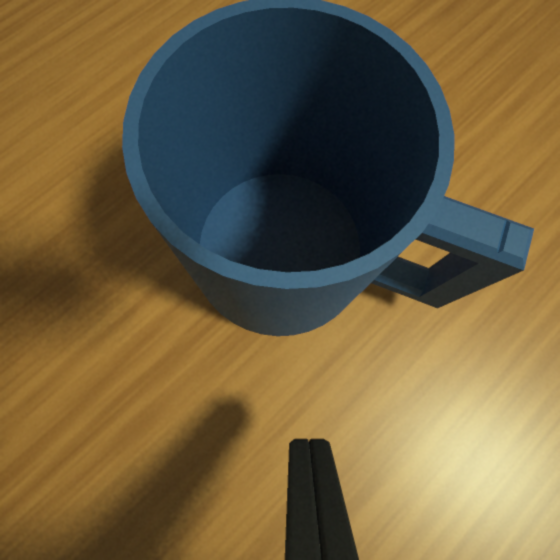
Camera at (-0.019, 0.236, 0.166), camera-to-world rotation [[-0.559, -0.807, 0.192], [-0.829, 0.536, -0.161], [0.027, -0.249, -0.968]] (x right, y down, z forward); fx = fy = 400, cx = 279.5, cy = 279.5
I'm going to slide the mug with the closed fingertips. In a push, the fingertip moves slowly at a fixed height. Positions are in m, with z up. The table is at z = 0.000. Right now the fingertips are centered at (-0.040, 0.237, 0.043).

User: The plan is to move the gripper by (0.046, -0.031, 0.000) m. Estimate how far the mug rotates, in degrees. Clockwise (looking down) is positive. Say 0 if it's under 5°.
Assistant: 0

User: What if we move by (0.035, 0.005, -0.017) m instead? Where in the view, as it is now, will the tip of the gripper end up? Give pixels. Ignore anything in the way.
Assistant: (233, 358)

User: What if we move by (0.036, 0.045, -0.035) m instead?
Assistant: (145, 421)

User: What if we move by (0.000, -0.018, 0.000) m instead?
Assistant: (357, 412)

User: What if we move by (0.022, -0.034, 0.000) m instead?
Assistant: (357, 320)
